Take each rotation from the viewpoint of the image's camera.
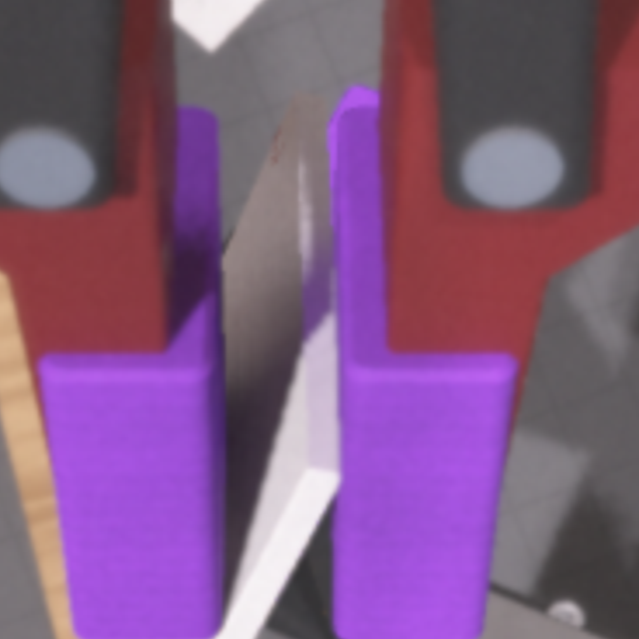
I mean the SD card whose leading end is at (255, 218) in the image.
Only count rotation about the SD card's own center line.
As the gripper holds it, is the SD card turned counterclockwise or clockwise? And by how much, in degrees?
18° clockwise
